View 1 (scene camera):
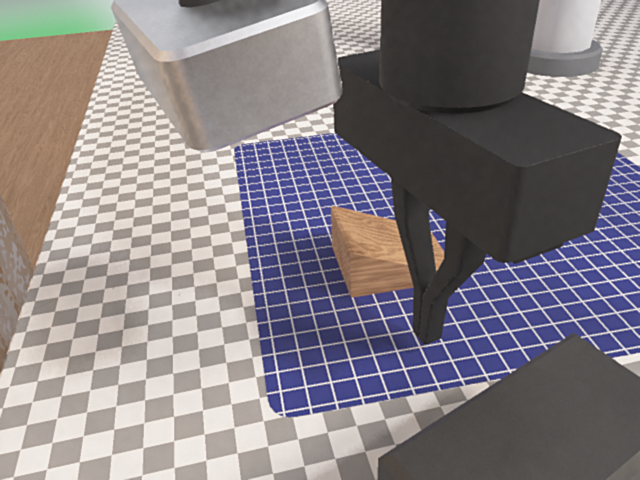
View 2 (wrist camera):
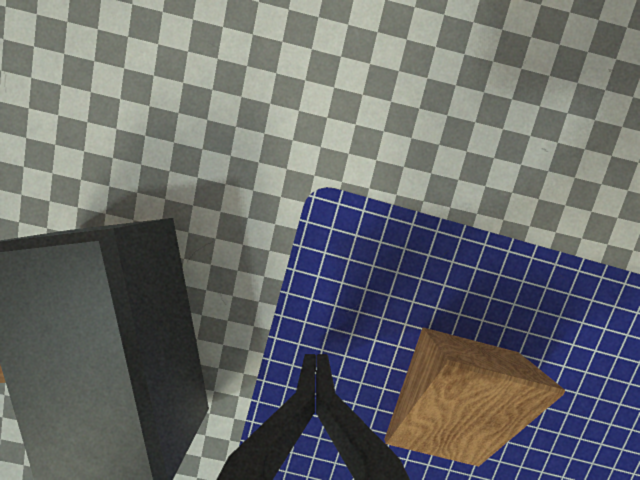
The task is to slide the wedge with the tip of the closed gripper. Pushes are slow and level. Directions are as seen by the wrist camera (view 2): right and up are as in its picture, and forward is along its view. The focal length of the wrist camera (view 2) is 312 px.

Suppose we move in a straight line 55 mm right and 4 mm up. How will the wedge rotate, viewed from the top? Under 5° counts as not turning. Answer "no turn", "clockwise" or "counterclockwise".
clockwise

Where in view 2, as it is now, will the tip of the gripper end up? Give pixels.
[443, 355]

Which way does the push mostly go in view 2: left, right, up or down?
right

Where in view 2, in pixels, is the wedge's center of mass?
[464, 394]

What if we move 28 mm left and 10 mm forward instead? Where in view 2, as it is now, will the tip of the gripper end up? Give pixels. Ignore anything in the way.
[256, 355]

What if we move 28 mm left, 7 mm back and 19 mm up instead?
[248, 323]
